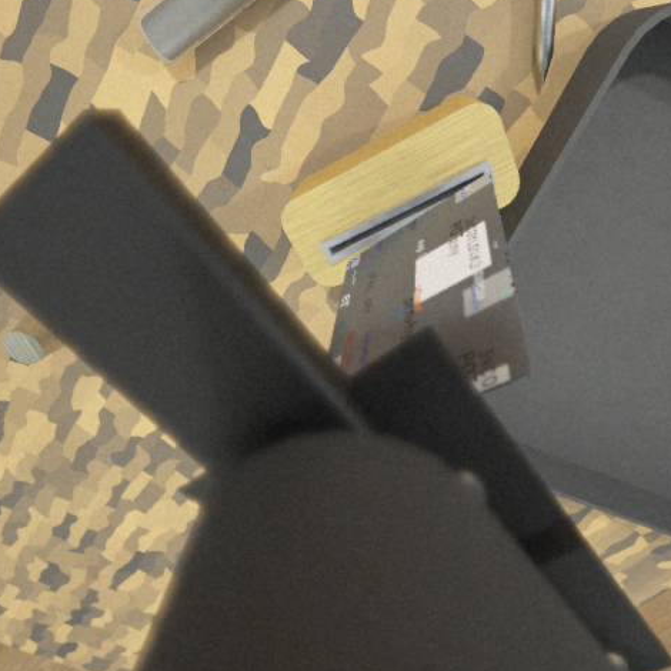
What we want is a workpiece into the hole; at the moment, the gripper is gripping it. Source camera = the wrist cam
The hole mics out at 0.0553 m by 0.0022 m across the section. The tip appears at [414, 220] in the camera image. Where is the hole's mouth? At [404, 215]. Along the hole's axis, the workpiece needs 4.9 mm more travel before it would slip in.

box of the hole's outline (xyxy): [330, 172, 485, 254]
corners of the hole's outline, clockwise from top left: [330, 248], [483, 172], [485, 179], [333, 254]
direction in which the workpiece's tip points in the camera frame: [0.08, -0.70, 0.71]
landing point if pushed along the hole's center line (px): [413, 216]
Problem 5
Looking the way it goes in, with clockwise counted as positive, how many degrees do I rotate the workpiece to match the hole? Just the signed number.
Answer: +10
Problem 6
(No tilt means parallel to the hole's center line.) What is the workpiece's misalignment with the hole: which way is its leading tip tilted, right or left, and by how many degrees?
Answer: Right, 4 degrees
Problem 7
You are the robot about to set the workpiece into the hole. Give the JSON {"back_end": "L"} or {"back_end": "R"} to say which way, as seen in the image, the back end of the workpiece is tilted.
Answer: {"back_end": "L"}
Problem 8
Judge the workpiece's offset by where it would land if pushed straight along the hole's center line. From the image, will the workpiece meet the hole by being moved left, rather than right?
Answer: Yes
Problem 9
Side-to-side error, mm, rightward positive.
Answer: 2.8 mm
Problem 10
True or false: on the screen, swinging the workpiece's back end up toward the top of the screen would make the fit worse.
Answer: False
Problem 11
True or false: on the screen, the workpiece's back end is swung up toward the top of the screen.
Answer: False
